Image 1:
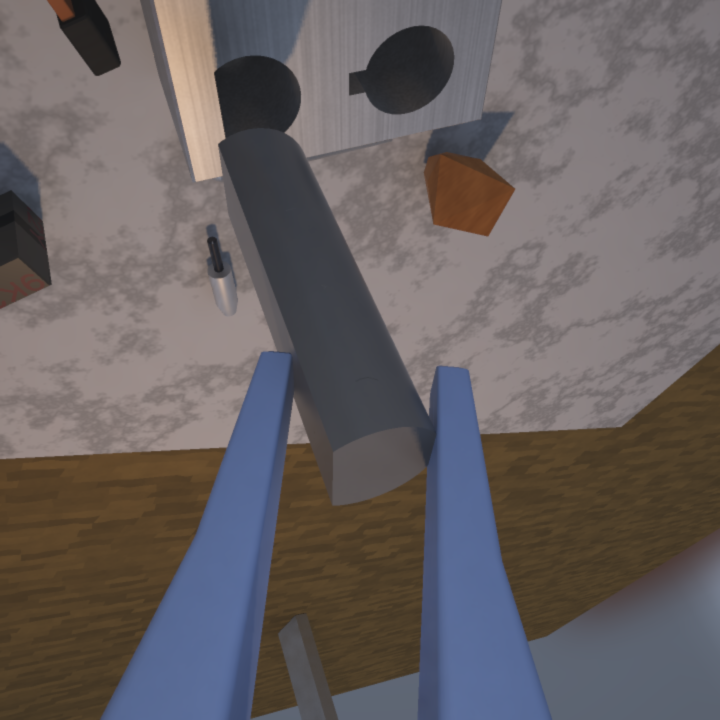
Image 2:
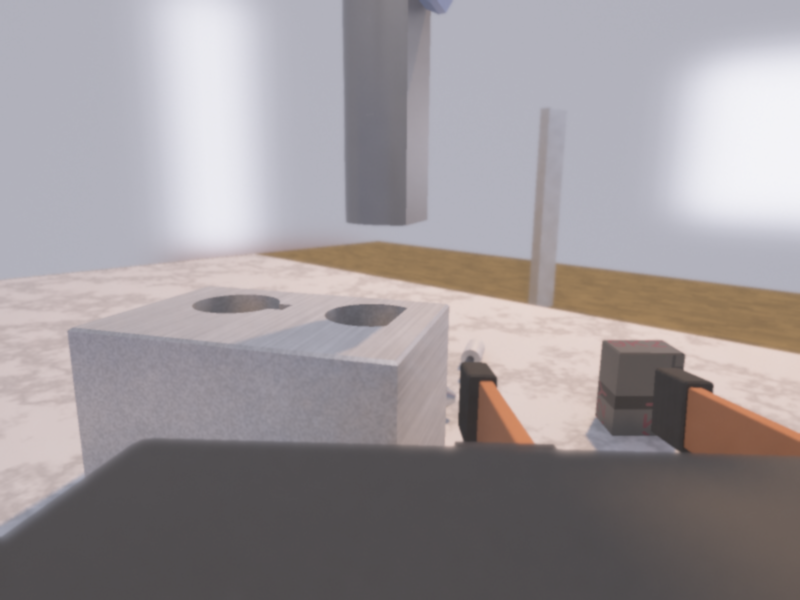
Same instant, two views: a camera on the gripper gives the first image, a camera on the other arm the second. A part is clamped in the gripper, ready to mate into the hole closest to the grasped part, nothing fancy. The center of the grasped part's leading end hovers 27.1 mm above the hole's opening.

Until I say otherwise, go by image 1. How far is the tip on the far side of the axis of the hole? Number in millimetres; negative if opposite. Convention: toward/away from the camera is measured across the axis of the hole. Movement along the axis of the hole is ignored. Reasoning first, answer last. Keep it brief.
Image 1: tip at (254, 175), hole at (250, 104)
Image 2: tip at (391, 221), hole at (371, 314)
Let g be the gap along the axis, d the offset away from image 1's camera, and s the offset to the right in image 1
s ≈ -5.9 mm
In image 1 it looks 14.6 mm out along the axis: 0.6 g + 0.8 d + 0.02 s = 14.6
In image 2 it looks 25.6 mm out along the axis: 0.97 g + 0.24 d + 0.03 s = 25.6
Solving: g = 27.0 mm, d = -1.9 mm
=> -1.9
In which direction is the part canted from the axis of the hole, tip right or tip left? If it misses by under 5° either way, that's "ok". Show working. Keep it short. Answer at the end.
Tip at (254, 175)
50 mm back along its center line: (318, 335)
If it were straight, that would be at (317, 336)
The difference has a component of 1.5 px right
At about 5.04 px/mm, that's 1.5 / 5.04 = 0.3 mm
Its rear end leans asin(0.3 / 50) = 0° that way
=> ok
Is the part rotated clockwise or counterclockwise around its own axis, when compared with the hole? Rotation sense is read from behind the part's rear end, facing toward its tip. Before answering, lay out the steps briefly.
Across its tip, its midline runs from (211, 183) to (295, 166)
Matched to the hole, that would run from (211, 184) to (295, 165)
So it's rolled about 2° clockwise
=> Clockwise
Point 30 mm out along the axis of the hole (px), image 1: (282, 179)
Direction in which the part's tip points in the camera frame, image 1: [-0.34, -0.78, 0.53]
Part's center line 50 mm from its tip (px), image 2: (392, 26)
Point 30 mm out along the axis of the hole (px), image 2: (371, 210)
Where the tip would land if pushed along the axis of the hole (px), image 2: (391, 316)
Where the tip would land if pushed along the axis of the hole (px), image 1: (227, 107)
